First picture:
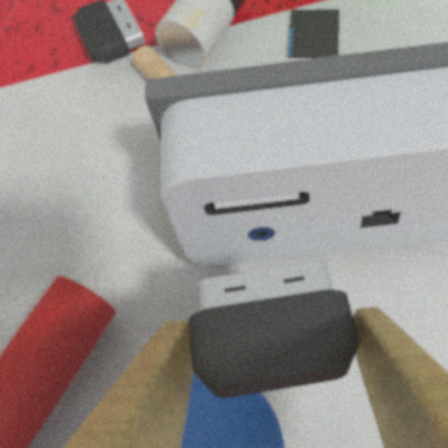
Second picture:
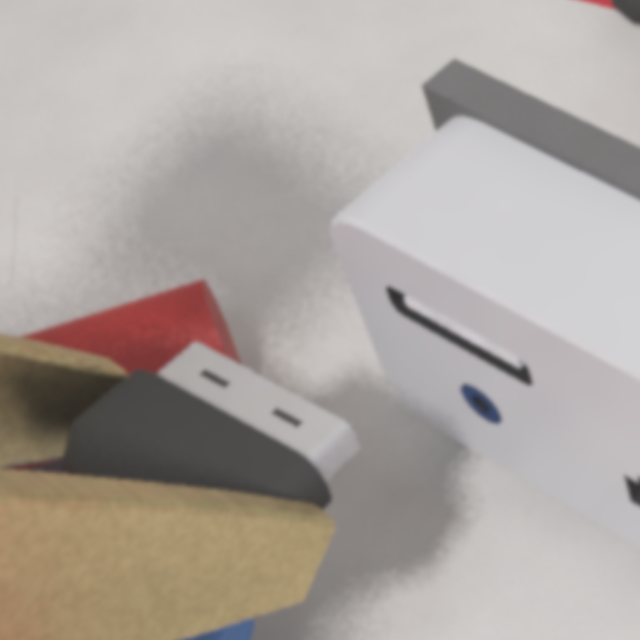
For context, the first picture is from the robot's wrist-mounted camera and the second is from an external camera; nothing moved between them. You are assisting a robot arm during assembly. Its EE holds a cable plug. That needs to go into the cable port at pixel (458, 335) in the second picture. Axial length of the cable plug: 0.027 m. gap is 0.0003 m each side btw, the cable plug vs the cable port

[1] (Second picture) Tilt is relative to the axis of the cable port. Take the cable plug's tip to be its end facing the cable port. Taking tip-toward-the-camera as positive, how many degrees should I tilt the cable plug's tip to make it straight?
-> 5 degrees
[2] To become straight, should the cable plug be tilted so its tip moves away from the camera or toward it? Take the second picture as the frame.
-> It should be tilted so its tip moves toward the camera.
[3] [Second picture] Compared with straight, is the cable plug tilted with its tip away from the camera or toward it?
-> It's tilted with its tip away from the camera.
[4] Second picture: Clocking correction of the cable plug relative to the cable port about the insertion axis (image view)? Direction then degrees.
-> CCW 2 deg
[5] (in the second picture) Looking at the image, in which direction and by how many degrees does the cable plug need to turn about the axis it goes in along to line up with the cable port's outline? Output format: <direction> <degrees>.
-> counterclockwise 2
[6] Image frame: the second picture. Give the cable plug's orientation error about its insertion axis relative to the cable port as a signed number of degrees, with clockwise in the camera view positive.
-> 2°
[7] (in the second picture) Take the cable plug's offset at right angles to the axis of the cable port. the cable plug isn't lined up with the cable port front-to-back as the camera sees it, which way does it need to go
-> back, away from the camera
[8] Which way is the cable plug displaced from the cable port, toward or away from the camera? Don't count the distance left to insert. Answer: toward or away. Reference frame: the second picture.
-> toward
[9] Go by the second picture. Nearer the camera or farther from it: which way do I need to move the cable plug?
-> Farther from it.
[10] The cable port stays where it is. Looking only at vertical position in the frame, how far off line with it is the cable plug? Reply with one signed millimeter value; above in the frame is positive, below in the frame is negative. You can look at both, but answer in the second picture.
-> +12.3 mm
